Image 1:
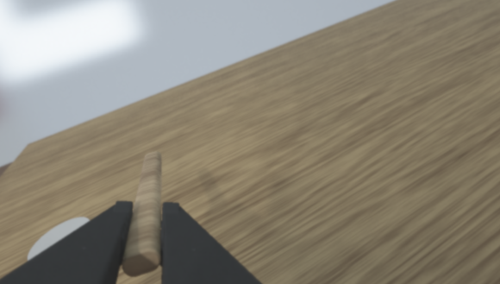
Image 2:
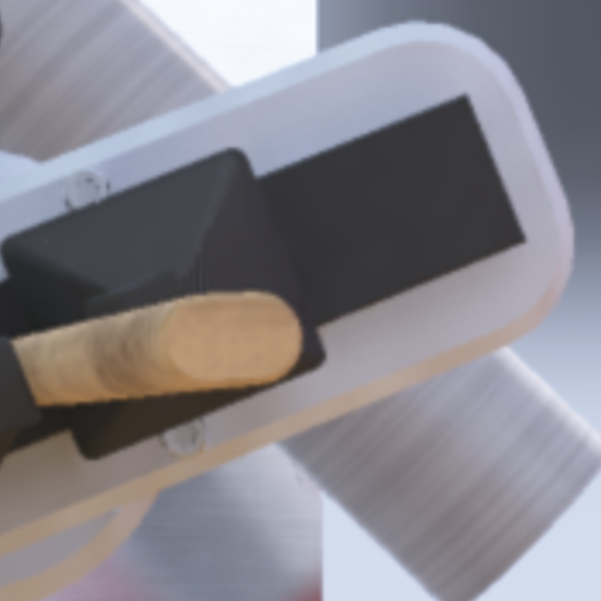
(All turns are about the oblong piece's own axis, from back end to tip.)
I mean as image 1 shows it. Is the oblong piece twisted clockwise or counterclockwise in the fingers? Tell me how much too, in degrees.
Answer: counterclockwise, 19 deg
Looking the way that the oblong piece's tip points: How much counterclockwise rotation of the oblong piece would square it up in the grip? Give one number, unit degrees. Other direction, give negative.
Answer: -19
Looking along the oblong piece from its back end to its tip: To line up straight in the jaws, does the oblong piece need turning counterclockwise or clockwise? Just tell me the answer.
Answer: clockwise
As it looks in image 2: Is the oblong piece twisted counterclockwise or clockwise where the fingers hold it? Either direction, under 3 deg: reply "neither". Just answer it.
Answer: clockwise
